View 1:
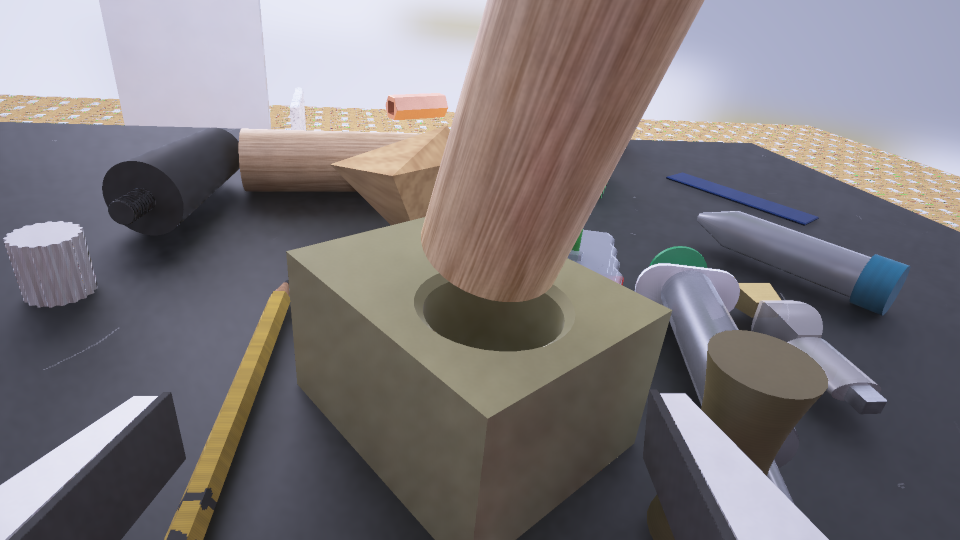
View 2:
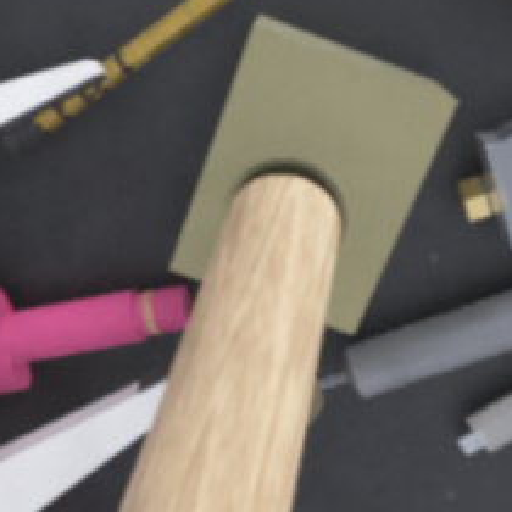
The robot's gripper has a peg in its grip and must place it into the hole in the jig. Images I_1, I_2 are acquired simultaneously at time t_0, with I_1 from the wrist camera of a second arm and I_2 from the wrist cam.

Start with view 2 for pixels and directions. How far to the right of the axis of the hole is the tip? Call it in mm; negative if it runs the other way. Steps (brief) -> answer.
Tip at (284, 224), hole at (283, 220)
Gap along the axis ≈ 12.4 mm
Pushed straight in, it lands at (284, 212)
Its miss has a component of 0.9 px to the right
Scale that way ≈ 3.55 px/mm
Offset = 0.9 / 3.55 = 0.3 mm
So: 0.3

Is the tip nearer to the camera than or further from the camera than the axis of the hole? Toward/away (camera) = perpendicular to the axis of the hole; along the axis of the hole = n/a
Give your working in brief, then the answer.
View 2: tip at (284, 224), hole at (283, 220)
View 1: tip at (490, 248), hole at (494, 303)
Let g be the gap along the axis, d the offset away from view 2's camera, and s the offset to the right in view 2
s ≈ 0.2 mm
In view 2 it looks 1.0 mm out along the axis: 0.27 g + 0.96 d = 1.0
In view 1 it looks 11.3 mm out along the axis: 0.86 g - 0.22 d + 0.46 s = 11.3
Solving: g = 12.4 mm, d = -2.4 mm
So: Nearer

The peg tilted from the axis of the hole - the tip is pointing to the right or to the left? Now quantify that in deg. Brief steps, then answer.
Tip at (284, 224)
50 mm back along its center line: (251, 346)
If it were straight, that would be at (280, 289)
The difference has a component of 27.1 px to the left
At about 4.55 px/mm, that's 27.1 / 4.55 = 6.0 mm
Its rear end leans asin(6.0 / 50) = 7° that way, so its tip points to the right
So: Right, 7°

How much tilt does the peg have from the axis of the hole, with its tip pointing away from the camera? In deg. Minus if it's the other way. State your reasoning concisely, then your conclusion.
Tip at (284, 224)
50 mm back along its center line: (251, 346)
If it were straight, that would be at (280, 289)
The difference has a component of 63.2 px further from the camera
At about 4.21 px/mm, that's 63.2 / 4.21 = 15.0 mm
Its rear end leans asin(15.0 / 50) = 17° that way, so its tip points nearer to the camera
So: -17
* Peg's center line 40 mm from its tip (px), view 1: (561, 72)
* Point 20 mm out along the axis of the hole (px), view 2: (282, 241)
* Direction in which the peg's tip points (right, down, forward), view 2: [0.18, -0.63, 0.76]
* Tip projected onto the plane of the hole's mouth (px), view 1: (485, 299)

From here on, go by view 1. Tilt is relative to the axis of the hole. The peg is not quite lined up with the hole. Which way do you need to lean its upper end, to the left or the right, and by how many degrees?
To the left, 13°

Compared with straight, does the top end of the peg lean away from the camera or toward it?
toward
